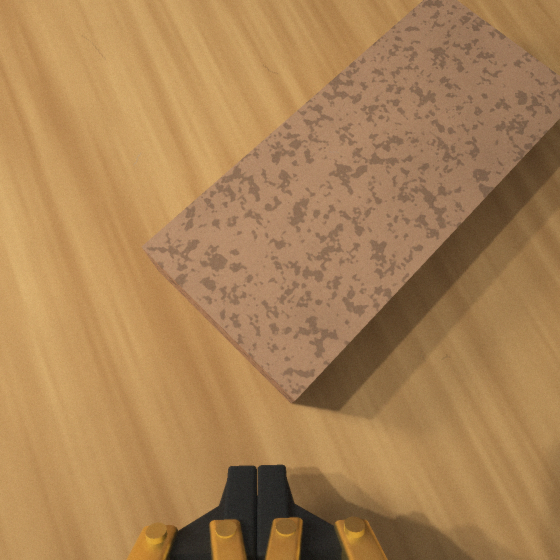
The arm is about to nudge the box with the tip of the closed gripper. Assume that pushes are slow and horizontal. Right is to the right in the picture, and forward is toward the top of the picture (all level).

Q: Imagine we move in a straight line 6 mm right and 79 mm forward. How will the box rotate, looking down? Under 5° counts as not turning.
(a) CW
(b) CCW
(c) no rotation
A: a

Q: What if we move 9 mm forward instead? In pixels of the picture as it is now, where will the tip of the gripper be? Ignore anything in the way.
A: [257, 451]
